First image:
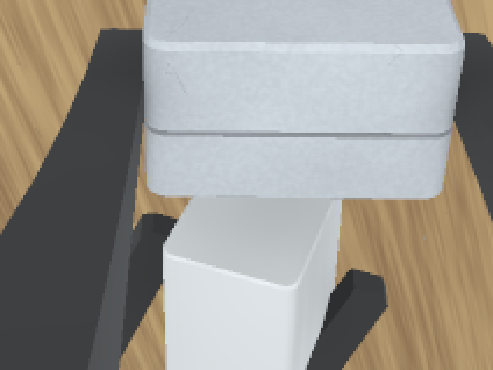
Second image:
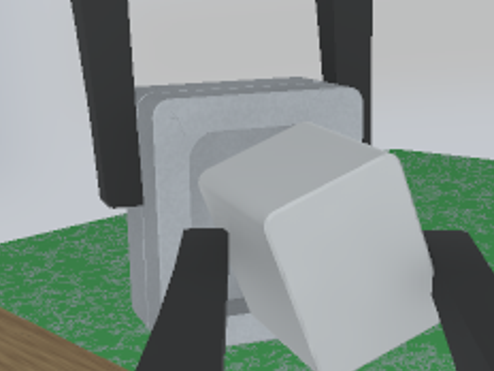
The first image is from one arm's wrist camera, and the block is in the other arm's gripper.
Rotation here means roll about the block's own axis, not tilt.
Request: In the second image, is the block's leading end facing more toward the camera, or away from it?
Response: away
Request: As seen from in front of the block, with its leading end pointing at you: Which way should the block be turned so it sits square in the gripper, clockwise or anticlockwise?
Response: anticlockwise
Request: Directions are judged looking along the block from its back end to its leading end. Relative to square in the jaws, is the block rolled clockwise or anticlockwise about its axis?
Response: anticlockwise
